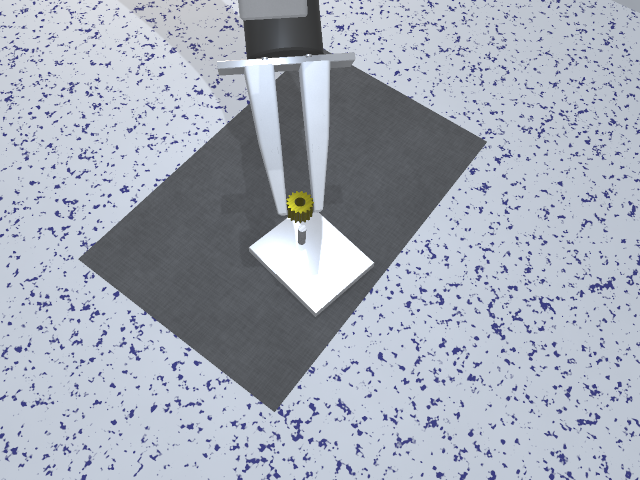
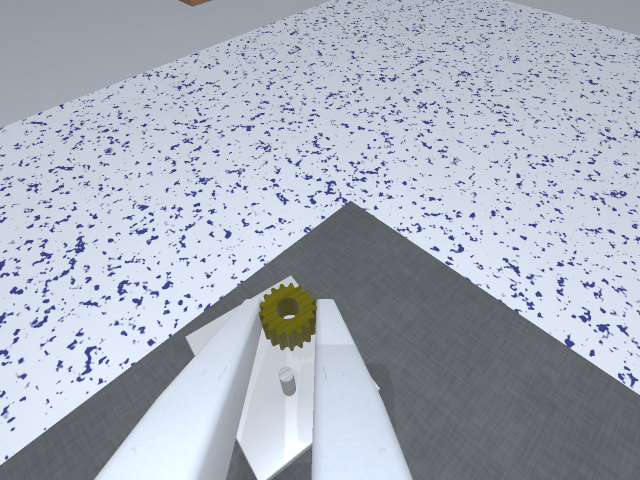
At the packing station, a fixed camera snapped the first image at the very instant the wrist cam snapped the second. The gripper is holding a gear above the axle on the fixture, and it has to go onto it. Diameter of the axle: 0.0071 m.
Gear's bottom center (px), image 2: (290, 324)
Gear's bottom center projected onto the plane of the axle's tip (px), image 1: (298, 235)
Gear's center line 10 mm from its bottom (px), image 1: (299, 205)
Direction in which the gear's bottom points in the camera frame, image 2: [0.00, 0.62, 0.78]
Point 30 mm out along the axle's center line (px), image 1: (303, 209)
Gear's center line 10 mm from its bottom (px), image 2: (288, 313)
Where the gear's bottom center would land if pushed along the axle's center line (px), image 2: (295, 359)
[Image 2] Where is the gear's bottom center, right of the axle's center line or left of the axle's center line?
Right
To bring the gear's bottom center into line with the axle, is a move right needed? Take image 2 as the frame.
No
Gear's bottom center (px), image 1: (299, 212)
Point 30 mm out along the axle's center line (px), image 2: (280, 349)
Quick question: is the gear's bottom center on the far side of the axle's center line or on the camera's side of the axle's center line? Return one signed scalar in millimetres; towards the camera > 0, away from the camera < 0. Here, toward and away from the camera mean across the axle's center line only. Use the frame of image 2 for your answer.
-5.9
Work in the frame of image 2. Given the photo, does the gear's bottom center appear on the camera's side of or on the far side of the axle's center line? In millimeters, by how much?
5.9 mm to the far side
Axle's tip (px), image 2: (286, 374)
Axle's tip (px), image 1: (302, 228)
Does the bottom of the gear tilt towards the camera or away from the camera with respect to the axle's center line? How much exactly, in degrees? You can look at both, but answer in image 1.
1 degree towards
